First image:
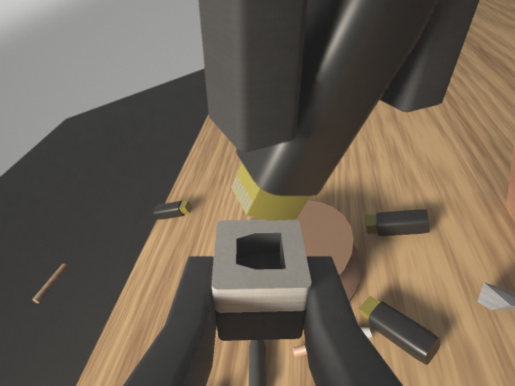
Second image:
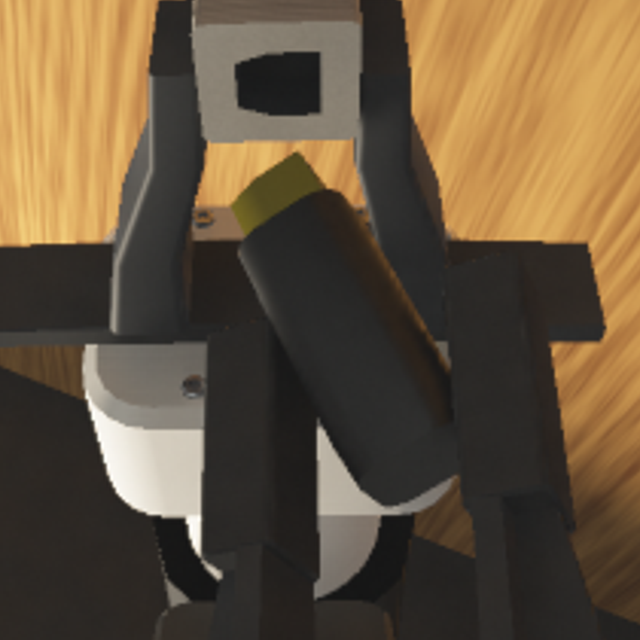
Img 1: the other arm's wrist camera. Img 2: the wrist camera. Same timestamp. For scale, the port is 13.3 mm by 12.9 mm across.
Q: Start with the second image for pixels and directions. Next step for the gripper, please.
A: Swing the grasped power plug's tail end 22 degrees left, pivoting on its leading end. Twist it 24 degrees clockwise, as seen from its tail end. Shift the grasped power plug 3.2 mm towards the camera. Then slide it straight in.
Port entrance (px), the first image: [259, 250]
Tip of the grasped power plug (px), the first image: [261, 201]
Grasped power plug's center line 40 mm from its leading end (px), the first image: [357, 18]
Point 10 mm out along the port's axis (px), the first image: [260, 223]
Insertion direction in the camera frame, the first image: [0.00, 0.79, 0.62]
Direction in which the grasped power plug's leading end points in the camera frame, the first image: [-0.37, 0.74, 0.56]
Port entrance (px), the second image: [278, 85]
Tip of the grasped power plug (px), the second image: [279, 195]
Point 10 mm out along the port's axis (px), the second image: [278, 131]
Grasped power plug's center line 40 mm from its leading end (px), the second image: [399, 418]
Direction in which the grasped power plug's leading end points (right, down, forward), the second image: [-0.39, -0.81, 0.43]
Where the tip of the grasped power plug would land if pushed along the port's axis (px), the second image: [279, 100]
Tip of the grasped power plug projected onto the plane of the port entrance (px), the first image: [260, 259]
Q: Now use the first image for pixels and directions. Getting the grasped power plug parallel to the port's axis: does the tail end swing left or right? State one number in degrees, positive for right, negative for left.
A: -22
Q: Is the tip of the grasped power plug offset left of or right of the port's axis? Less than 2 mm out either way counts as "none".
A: none
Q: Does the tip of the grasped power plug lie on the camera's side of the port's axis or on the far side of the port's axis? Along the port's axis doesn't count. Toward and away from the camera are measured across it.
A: Camera's side
